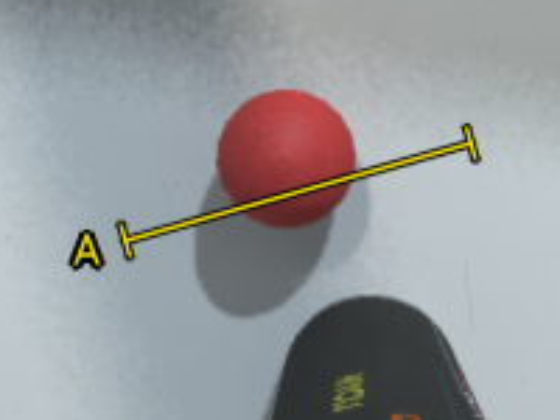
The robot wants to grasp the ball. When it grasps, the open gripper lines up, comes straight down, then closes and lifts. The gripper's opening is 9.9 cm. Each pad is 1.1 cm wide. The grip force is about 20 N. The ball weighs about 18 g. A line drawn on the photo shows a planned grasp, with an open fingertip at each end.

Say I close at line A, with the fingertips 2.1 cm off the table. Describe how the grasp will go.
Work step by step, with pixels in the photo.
Open fingertips: (125, 240) and (470, 143)
Way in: clear.
The fingers overlap it by 1.6 cm from their tips.
Width at the pads: 3.6 cm
Once gripped, the pads press on it about 15° from head-on.
Weight: about 18 g
Center of mass: (286, 159), 0.9 cm horizontally from the middle of where it's gripped
The pads can hold that.
Answer: It's held firmly, and lifts cleanly.
